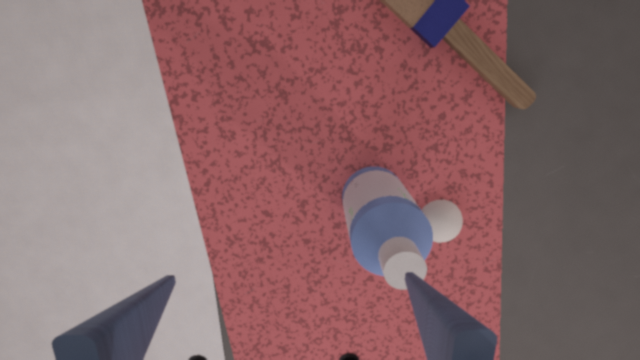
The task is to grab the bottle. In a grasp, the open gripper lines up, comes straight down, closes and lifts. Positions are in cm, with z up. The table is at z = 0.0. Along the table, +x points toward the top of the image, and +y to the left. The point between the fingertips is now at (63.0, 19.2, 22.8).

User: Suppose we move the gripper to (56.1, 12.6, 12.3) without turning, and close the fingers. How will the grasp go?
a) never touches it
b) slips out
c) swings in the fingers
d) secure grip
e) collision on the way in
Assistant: b
